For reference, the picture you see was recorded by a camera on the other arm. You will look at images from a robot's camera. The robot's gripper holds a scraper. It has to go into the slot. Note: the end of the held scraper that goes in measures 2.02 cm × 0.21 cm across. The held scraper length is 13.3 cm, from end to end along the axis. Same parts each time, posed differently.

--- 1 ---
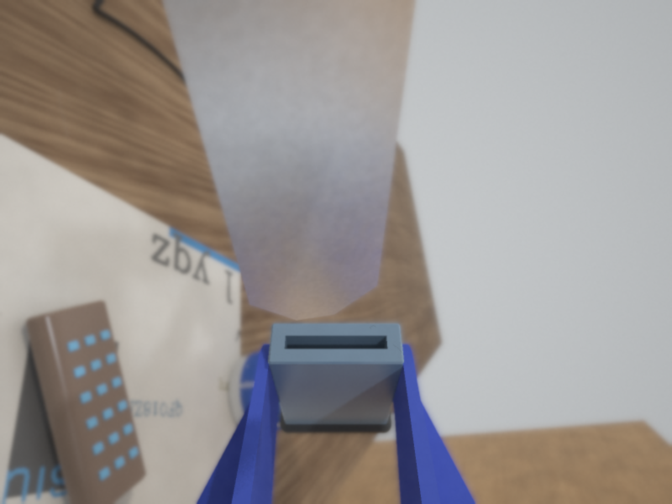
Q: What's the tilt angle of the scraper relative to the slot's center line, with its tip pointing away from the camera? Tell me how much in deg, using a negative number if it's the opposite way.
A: 0
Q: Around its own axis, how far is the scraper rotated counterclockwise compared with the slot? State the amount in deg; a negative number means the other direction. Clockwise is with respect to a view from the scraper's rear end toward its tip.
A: 10
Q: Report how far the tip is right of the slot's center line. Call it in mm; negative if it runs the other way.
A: -4
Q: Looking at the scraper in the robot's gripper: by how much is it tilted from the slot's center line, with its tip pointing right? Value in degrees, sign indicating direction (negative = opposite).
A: 0
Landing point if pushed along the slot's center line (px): (318, 359)
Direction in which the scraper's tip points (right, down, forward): [0.00, 0.61, 0.79]

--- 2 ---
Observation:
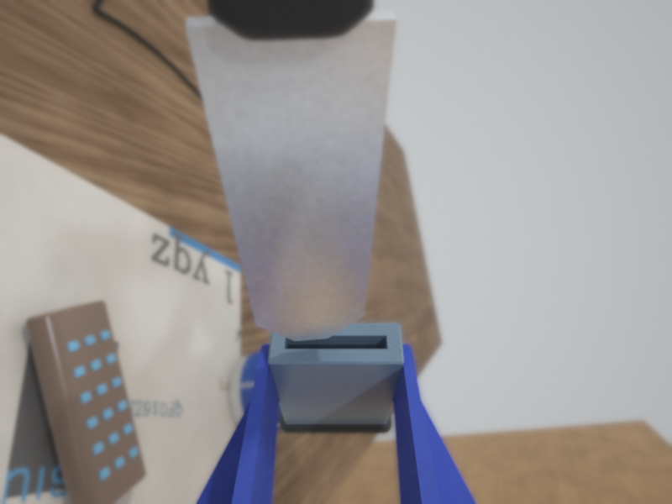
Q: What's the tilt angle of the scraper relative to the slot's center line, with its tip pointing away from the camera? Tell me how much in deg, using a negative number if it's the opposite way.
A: -2
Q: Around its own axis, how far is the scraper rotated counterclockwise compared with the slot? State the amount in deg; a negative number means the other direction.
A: 6
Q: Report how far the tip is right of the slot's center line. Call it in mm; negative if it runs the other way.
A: -5
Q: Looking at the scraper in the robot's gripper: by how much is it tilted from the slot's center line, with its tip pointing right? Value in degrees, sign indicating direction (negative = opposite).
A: -1
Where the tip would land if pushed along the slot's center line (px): (311, 344)
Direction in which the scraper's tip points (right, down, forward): [-0.01, 0.64, 0.77]

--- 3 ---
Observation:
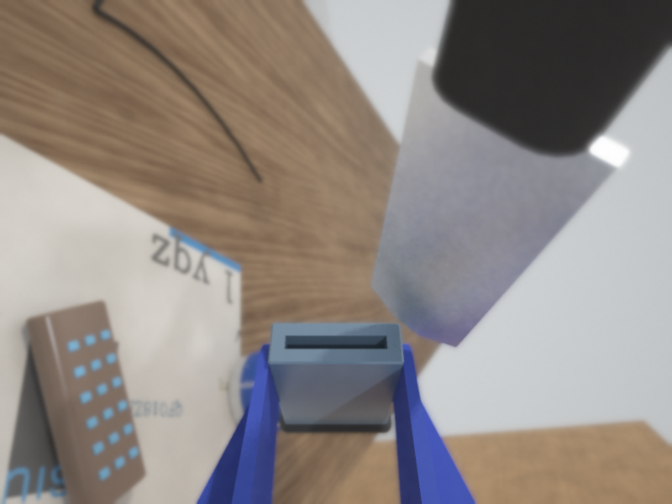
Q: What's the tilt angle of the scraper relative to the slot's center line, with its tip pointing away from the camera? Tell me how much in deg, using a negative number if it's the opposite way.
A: 10
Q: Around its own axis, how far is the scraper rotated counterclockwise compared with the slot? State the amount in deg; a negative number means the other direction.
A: -39
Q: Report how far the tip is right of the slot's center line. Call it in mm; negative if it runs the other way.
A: 15
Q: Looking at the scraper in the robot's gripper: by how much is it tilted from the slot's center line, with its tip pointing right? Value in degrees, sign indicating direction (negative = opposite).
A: -3
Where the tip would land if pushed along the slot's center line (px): (408, 326)
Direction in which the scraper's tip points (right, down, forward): [-0.02, 0.46, 0.89]

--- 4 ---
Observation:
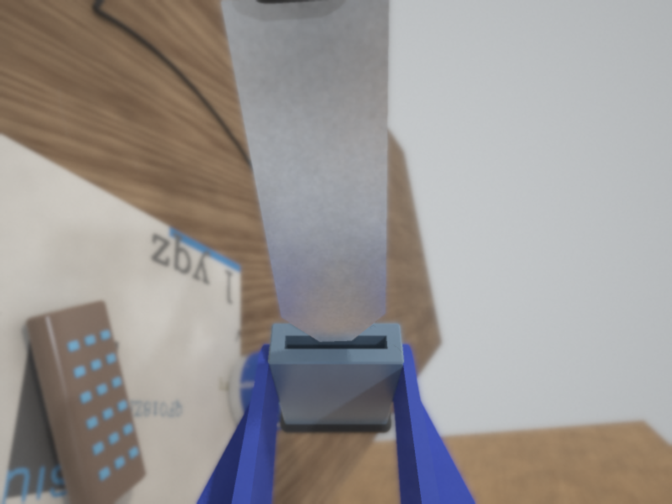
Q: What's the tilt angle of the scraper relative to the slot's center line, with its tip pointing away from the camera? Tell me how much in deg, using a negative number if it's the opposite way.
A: -14
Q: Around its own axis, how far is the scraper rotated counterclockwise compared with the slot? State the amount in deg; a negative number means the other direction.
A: 0
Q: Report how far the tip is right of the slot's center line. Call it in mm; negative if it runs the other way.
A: 0
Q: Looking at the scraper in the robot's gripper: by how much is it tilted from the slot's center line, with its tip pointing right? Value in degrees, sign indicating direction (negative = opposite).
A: 3
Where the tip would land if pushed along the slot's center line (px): (335, 342)
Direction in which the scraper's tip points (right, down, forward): [0.06, 0.78, 0.62]

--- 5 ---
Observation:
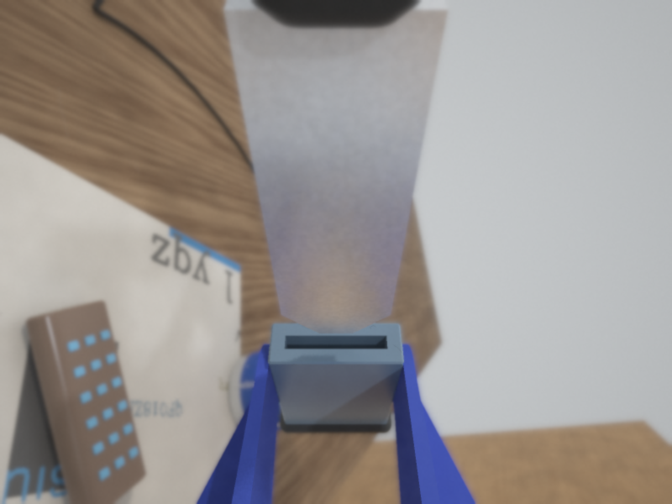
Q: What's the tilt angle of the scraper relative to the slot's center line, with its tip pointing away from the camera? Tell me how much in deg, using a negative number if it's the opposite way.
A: 0
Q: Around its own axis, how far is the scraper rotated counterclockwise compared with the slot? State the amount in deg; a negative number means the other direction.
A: 0
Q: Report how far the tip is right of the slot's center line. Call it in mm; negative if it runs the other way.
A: 0
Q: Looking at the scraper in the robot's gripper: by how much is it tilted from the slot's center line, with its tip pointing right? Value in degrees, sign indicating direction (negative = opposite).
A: 0
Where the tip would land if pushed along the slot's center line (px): (336, 342)
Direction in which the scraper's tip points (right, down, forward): [0.00, 0.61, 0.79]

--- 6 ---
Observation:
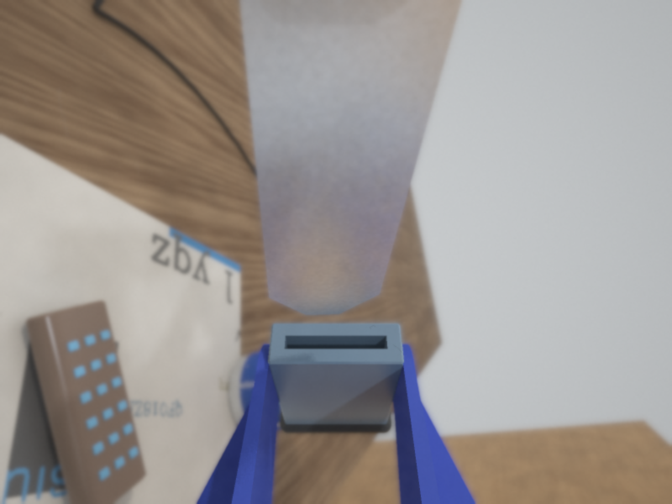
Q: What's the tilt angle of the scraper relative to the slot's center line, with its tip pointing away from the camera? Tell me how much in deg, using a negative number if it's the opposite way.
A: 2
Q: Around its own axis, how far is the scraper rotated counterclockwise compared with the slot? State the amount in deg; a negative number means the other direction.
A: 4
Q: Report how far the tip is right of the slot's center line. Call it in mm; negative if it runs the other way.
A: -3
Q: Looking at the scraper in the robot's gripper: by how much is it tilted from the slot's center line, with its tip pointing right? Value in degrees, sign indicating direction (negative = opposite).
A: -4
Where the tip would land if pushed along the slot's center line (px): (323, 332)
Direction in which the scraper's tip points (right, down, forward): [-0.07, 0.59, 0.80]
